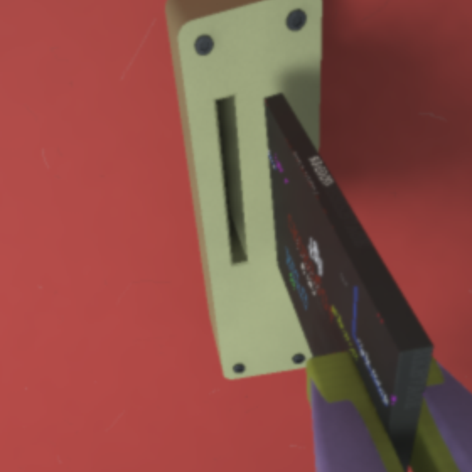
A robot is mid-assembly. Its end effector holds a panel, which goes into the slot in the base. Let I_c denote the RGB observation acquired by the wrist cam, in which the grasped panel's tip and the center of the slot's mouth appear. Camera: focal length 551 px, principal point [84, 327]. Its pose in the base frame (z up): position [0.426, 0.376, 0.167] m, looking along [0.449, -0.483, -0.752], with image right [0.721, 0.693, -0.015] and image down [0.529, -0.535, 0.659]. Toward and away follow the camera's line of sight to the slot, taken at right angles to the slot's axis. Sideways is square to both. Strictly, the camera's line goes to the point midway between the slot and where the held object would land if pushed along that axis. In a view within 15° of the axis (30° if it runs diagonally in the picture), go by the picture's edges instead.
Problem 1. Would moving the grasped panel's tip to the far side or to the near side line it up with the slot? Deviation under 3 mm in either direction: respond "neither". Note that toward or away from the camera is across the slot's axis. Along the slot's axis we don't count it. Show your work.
Leading end at [279, 189], slot at [233, 189]
Gap along the axis ≈ 10.7 mm
Pushed straight in, it lands at [268, 169]
Its miss has a component of 2.0 px to the near side
Scale that way ≈ 3.27 px/mm
Offset = 2.0 / 3.27 = 0.6 mm
So: neither

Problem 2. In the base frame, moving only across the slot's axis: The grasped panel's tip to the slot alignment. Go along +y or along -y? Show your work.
Move right ≈ -10.0 mm, along [0.24, 0.97, 0.00]
Move to the far side ≈ 0.6 mm, along [0.97, -0.24, 0.00]
y: -10.0 × 0.97 + 0.6 × -0.24 = -9.8 mm
So: -y

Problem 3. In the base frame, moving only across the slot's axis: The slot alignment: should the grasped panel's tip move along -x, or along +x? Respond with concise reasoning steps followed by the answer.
Move right ≈ -10.0 mm, along [0.24, 0.97, 0.00]
Move to the far side ≈ 0.6 mm, along [0.97, -0.24, 0.00]
x: -10.0 × 0.24 + 0.6 × 0.97 = -1.8 mm
So: -x

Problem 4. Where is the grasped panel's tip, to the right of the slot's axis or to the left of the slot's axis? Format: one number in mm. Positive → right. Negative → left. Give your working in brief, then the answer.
Leading end at [279, 189], slot at [233, 189]
Gap along the axis ≈ 10.7 mm
Pushed straight in, it lands at [268, 169]
Its miss has a component of 40.2 px right
Scale that way ≈ 4.04 px/mm
Offset = 40.2 / 4.04 = 10.0 mm
So: +10.0

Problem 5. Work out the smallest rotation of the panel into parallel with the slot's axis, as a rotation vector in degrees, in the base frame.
[-3, -4, 0]

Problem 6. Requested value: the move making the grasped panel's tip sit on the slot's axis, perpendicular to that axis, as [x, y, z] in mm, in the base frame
[-1.8, -9.8, 0.0]

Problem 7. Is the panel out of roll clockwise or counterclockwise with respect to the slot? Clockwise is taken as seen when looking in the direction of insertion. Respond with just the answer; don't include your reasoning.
Counterclockwise

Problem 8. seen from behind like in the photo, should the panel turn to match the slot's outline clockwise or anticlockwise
clockwise

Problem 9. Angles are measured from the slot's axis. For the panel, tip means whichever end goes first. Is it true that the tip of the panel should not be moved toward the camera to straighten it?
Yes
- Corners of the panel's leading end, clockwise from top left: [263, 97], [281, 91], [291, 261], [277, 264]
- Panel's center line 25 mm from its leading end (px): [307, 251]
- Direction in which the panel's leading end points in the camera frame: [0.00, -0.72, 0.70]
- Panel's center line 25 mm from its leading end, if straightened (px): [308, 244]
